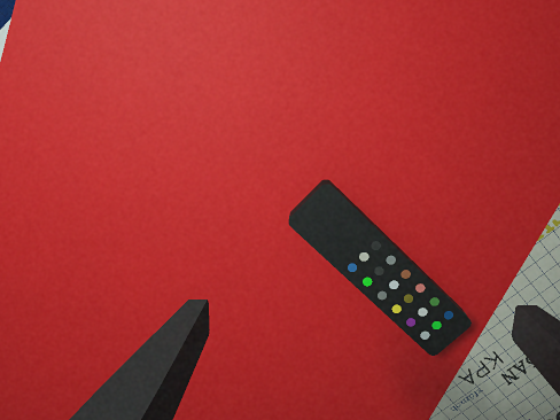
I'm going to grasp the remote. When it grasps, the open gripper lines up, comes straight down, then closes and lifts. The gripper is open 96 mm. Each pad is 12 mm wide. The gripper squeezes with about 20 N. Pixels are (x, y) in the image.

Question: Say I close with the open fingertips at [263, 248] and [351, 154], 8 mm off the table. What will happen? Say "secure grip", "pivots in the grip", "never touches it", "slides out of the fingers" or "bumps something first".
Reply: secure grip
